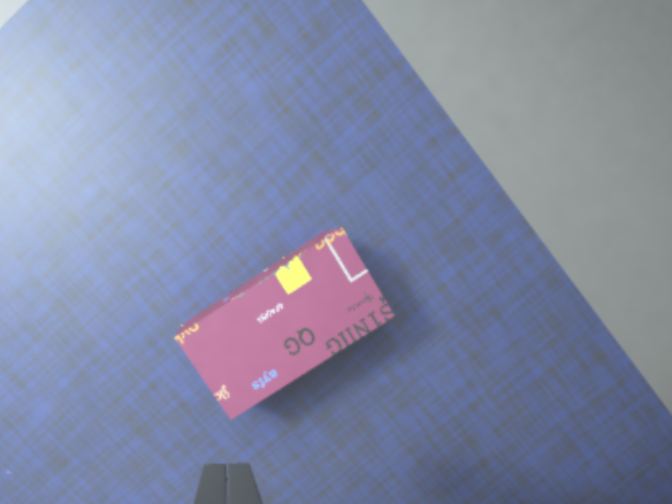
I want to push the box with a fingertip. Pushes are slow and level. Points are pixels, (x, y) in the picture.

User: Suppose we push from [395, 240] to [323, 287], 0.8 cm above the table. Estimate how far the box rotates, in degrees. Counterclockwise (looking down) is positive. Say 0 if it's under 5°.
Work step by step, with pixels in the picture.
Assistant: In the picture, it goes mostly left.
The center of mass is at [279, 320]. Projected to the push's height, it's at [276, 317].
The push's line passes through the center of mass.
Pushing left, through the center of mass, slides it with almost no turn.
Answer: 0
